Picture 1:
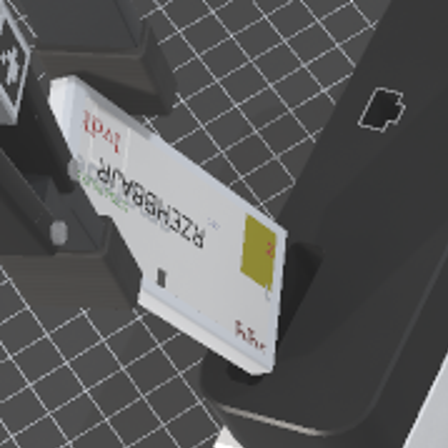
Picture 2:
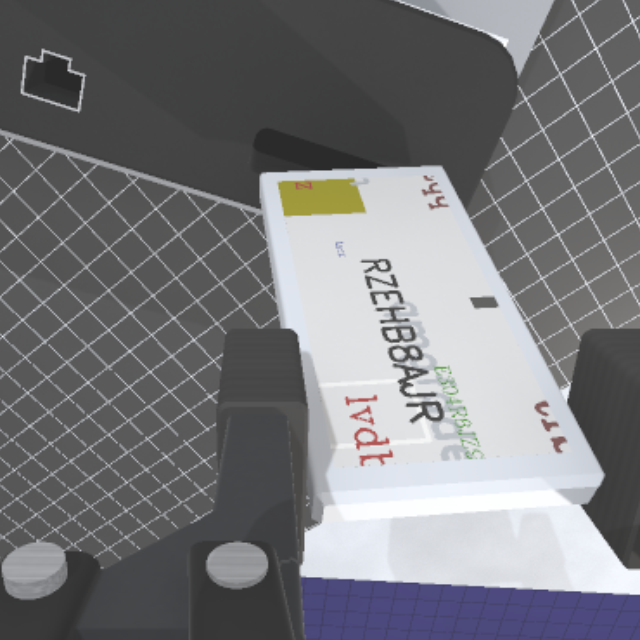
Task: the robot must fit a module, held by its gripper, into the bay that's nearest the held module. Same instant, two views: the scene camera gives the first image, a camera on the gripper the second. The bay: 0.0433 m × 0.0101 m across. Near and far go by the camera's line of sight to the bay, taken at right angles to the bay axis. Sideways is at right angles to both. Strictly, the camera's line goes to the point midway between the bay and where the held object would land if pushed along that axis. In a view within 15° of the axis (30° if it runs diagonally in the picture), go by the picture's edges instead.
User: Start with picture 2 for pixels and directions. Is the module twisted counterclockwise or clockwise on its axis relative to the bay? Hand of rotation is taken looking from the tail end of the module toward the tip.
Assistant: Counterclockwise

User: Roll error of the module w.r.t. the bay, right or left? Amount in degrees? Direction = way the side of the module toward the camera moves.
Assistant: Left, 16.8 deg

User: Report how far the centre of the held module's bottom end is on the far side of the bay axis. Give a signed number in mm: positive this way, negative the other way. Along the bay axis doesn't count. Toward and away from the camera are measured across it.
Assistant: 0

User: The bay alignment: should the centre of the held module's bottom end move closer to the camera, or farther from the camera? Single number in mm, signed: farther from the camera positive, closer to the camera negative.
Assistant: 0

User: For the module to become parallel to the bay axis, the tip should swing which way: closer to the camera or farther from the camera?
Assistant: Farther

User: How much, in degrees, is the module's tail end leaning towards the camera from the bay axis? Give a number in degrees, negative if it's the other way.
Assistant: -17.0

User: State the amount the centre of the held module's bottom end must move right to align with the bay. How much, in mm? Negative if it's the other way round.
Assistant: -1

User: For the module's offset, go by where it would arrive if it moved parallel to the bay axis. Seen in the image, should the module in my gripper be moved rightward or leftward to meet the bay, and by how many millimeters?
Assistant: Leftward, 1 mm
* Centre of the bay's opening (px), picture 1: [276, 312]
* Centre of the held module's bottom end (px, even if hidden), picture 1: [271, 303]
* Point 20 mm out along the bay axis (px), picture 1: [250, 270]
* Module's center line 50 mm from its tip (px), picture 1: [145, 217]
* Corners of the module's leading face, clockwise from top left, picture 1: [270, 238], [285, 235], [272, 370], [257, 372]
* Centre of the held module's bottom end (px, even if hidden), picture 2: [350, 180]
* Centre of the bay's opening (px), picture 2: [343, 177]
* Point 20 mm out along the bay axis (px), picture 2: [351, 203]
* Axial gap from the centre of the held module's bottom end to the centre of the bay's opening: 6 mm
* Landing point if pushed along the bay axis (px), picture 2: [347, 173]
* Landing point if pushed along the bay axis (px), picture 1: [278, 315]
